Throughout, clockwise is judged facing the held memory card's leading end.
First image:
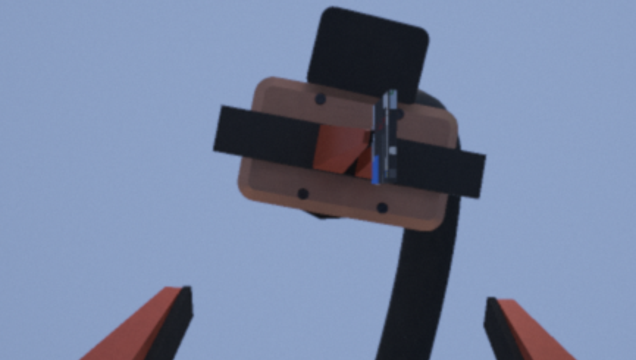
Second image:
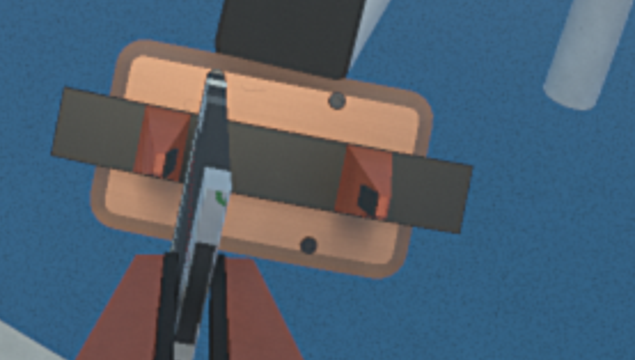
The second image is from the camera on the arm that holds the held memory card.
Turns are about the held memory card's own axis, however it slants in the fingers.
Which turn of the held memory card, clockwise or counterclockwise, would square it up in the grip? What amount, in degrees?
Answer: Clockwise, 9.2°
